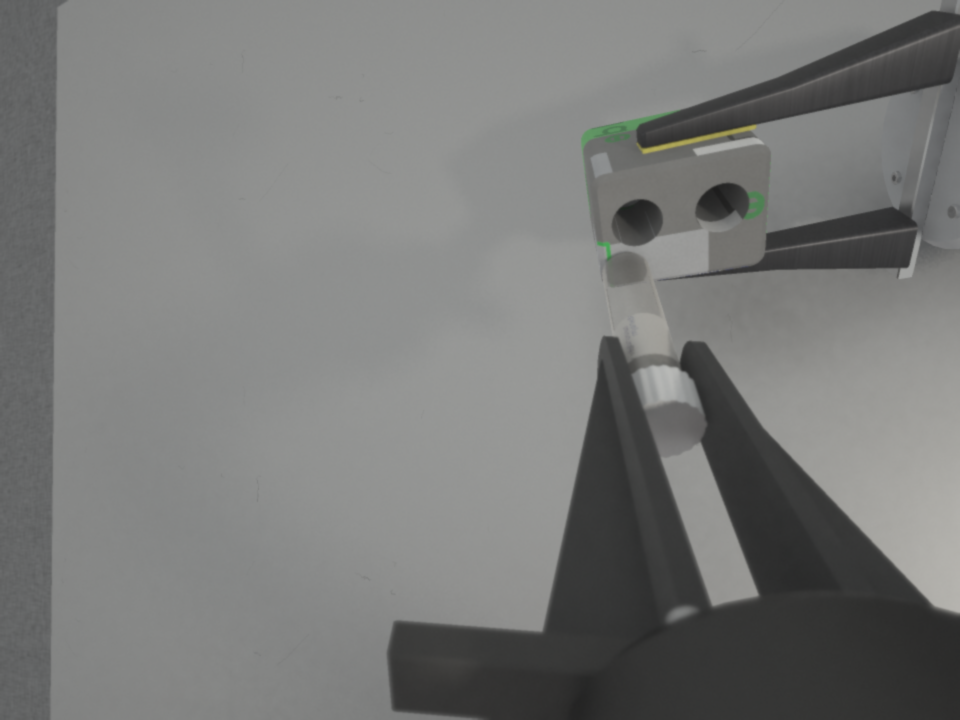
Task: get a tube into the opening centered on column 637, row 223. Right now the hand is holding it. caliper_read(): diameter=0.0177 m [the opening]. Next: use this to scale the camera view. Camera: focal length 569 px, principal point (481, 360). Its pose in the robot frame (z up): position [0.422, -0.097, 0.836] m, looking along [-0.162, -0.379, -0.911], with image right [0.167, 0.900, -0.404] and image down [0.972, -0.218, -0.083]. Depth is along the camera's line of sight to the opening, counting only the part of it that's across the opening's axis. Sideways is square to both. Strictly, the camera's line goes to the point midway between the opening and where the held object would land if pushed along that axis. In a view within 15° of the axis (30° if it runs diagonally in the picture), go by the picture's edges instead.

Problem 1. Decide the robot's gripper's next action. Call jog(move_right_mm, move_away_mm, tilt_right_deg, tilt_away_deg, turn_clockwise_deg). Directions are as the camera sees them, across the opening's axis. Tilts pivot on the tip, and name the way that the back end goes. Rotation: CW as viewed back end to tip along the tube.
jog(8.6, -16.8, 1, -1, 0)
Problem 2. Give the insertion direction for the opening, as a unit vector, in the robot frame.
[-0.70, -0.10, -0.71]
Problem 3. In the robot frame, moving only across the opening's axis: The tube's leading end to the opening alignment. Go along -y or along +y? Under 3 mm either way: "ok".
+y
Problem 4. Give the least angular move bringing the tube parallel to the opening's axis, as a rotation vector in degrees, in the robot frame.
[0, -1, 0]
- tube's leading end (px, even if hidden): (625, 271)
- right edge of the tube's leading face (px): (646, 264)
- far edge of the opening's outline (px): (643, 244)
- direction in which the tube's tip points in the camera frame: [0.08, -0.62, 0.78]
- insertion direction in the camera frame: [0.08, -0.60, 0.80]
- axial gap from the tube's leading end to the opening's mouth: 0 mm
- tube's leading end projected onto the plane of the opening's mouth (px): (625, 270)
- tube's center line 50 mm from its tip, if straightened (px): (645, 350)
